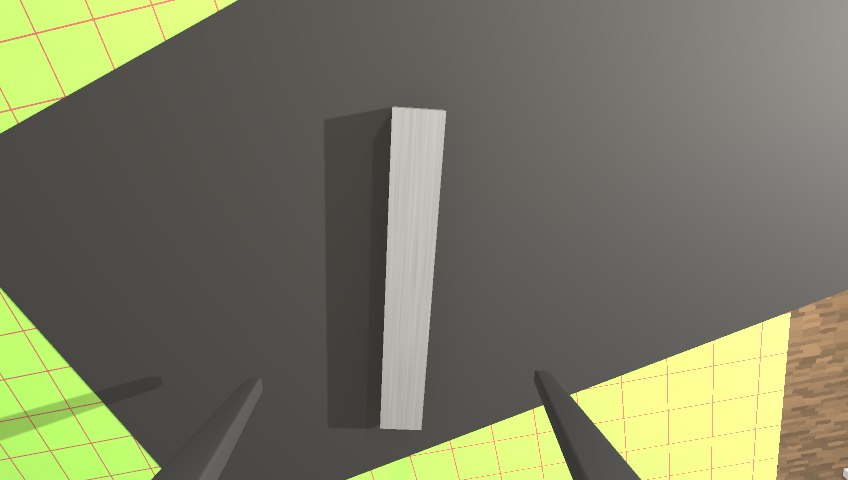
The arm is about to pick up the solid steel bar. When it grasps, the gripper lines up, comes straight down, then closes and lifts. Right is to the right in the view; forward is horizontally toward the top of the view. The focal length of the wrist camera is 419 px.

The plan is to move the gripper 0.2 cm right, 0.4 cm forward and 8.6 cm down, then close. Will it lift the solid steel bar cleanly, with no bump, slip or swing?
Yes
